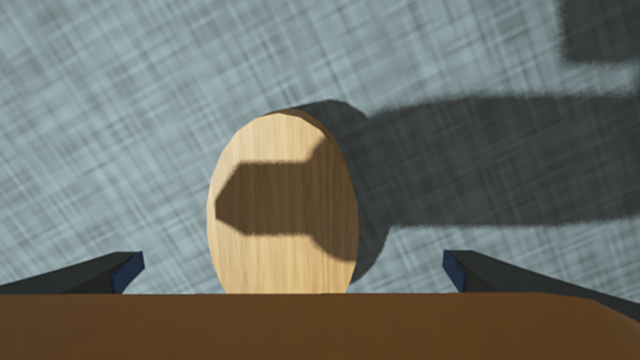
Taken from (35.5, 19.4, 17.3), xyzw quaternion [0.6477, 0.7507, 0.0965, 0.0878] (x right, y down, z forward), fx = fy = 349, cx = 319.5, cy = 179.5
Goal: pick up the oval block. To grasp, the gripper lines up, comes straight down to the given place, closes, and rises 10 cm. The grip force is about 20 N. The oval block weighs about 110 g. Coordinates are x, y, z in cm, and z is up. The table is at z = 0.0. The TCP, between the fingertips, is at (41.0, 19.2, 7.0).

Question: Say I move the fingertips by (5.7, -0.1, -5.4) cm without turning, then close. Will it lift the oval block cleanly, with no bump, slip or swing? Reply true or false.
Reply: false

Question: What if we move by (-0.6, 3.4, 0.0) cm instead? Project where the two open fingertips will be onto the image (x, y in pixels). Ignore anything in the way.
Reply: (249, 257) and (549, 256)

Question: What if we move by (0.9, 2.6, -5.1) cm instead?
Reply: (250, 232) and (455, 230)

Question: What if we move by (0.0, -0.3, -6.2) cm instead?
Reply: (200, 198) and (395, 197)
